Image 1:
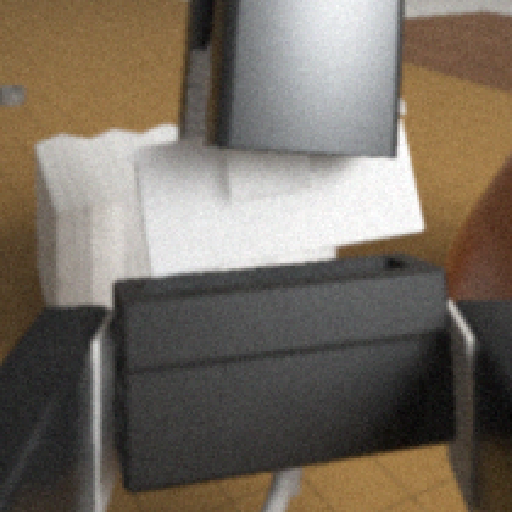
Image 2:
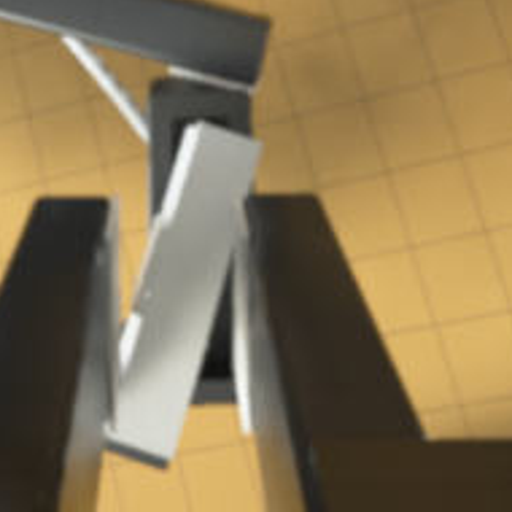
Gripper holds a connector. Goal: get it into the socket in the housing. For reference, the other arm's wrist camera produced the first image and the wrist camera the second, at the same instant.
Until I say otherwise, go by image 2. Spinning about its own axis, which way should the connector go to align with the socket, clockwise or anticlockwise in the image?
It should go anticlockwise.

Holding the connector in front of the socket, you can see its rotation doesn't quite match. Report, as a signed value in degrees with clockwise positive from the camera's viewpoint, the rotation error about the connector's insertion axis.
+19 degrees

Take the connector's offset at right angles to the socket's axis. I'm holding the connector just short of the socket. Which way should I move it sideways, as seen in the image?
Right.

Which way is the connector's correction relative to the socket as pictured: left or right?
Right

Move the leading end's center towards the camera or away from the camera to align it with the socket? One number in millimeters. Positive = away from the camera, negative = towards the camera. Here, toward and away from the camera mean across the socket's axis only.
-0.5

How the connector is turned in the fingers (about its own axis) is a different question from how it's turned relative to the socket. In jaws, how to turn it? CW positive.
-19°

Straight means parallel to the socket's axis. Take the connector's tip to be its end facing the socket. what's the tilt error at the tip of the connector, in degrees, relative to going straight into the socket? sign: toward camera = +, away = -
-6°

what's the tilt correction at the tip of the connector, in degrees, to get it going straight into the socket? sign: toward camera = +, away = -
+6°

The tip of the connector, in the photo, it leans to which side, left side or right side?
left

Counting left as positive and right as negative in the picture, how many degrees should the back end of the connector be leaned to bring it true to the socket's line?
4°

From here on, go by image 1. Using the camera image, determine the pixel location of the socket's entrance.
(277, 274)

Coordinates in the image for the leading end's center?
(287, 251)

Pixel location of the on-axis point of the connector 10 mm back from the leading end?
(274, 181)

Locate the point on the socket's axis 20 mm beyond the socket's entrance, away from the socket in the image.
(270, 137)

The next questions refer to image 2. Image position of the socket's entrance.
(202, 246)

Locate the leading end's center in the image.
(177, 258)

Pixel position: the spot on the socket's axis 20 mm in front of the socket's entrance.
(206, 290)

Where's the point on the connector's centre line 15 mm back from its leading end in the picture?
(185, 279)

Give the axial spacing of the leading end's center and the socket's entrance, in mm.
3.8 mm

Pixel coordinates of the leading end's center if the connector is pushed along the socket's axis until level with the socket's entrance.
(177, 251)

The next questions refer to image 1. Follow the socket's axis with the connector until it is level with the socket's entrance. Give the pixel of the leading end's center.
(288, 278)
